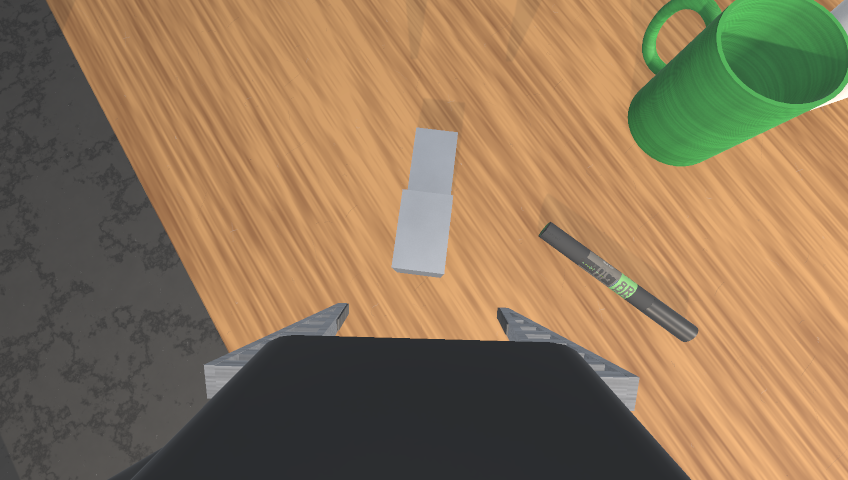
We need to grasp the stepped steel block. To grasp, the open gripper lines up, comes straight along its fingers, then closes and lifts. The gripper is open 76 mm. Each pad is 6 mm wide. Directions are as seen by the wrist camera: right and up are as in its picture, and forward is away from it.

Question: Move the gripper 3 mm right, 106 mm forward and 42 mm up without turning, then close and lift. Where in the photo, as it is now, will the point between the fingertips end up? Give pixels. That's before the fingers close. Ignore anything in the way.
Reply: (427, 233)

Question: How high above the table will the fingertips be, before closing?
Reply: 9 mm

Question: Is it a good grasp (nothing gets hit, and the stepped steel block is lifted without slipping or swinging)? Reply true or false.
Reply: true

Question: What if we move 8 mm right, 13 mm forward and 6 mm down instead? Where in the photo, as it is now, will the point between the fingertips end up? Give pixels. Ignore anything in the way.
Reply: (436, 316)

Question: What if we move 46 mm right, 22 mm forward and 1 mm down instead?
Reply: (501, 304)

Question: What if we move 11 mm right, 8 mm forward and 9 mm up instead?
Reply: (443, 290)

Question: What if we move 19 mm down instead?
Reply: (422, 347)
